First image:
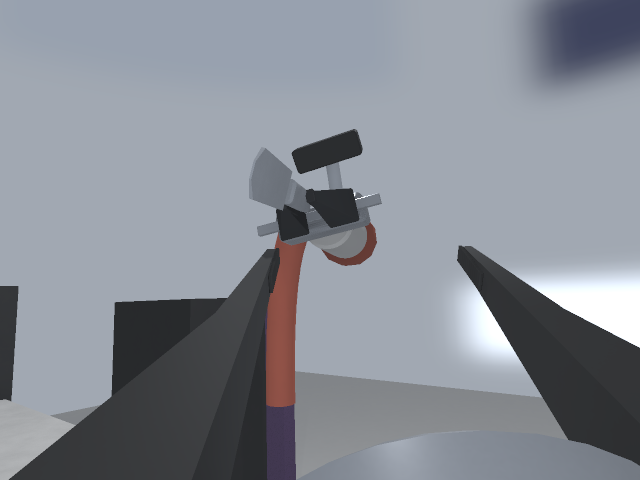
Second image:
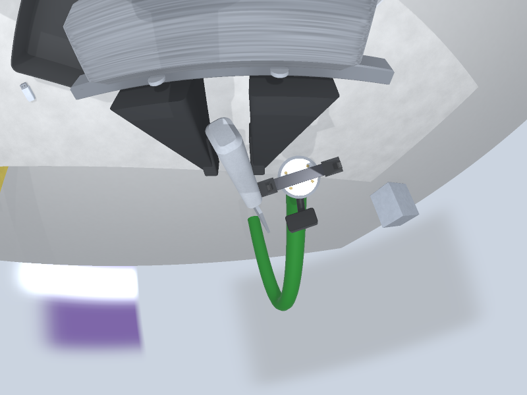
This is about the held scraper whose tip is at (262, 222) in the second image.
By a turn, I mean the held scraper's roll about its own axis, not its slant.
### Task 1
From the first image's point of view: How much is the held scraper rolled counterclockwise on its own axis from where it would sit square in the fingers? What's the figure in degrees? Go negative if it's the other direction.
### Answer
-28.4
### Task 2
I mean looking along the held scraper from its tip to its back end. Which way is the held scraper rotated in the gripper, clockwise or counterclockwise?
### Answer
Clockwise
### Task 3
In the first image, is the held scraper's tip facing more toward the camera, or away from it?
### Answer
Toward
